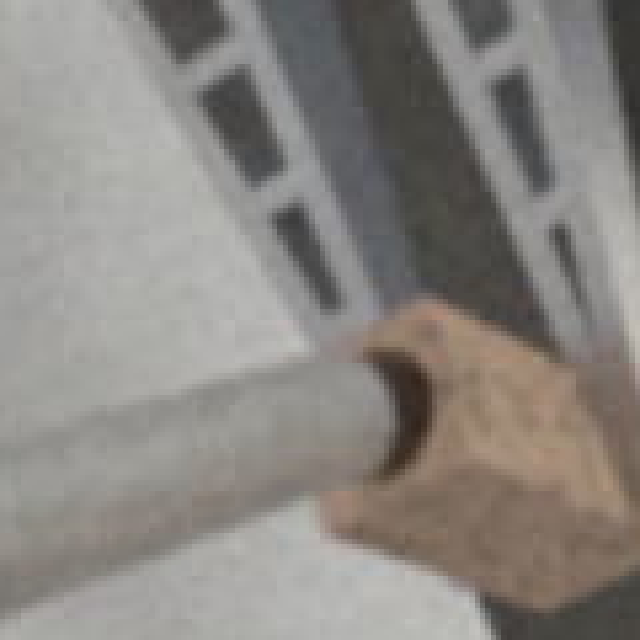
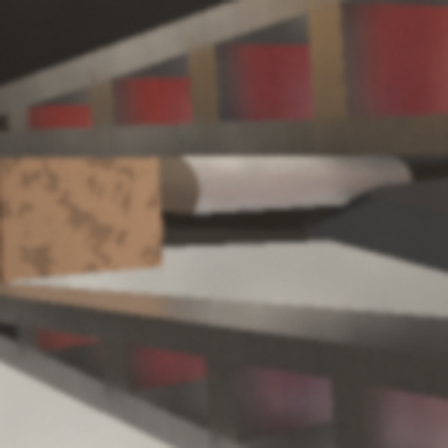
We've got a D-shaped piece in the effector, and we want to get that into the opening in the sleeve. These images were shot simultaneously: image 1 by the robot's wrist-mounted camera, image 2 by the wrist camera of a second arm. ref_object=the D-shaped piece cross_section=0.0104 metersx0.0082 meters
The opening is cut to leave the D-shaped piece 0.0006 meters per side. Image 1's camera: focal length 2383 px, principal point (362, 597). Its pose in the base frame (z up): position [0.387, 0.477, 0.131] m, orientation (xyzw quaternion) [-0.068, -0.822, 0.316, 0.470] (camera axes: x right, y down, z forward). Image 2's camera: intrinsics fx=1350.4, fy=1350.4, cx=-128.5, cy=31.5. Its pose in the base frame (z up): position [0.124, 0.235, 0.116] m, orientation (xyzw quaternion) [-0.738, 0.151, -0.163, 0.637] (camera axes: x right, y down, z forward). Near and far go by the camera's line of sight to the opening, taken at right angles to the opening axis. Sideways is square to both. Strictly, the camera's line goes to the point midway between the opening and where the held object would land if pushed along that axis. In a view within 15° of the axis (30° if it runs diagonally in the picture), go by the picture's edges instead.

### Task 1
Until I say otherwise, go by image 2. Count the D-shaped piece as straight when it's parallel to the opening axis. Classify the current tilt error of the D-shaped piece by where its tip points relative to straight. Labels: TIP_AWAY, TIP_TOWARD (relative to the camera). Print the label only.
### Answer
TIP_TOWARD

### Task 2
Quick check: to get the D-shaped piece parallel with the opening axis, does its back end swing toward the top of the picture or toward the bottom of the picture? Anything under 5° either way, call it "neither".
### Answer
neither

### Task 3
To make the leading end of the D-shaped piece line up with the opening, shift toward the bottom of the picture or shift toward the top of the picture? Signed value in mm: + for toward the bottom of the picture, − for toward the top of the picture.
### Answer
1.9

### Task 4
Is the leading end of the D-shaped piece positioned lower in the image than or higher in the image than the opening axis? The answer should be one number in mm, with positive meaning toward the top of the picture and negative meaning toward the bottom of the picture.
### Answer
1.9

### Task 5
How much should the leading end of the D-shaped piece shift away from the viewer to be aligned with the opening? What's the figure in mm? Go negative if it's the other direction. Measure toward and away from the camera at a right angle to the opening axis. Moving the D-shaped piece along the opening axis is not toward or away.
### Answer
-3.4

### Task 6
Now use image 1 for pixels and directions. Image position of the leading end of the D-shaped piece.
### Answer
(333, 417)

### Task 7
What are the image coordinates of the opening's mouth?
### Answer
(373, 415)

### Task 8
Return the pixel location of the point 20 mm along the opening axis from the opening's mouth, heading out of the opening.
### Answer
(223, 351)

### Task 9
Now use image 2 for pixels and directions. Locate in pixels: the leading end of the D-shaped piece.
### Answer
(165, 189)

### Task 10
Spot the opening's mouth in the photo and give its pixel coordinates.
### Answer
(125, 206)

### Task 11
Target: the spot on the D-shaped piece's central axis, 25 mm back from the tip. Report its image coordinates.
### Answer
(244, 187)

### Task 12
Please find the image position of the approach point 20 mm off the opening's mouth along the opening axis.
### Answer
(242, 198)

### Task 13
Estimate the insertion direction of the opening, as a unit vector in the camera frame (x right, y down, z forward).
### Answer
[-0.90, 0.00, -0.43]

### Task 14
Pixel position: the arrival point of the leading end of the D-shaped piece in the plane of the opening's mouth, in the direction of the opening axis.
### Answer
(108, 193)

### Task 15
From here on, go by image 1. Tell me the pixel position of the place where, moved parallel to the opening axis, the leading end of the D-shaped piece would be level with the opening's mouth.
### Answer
(400, 445)
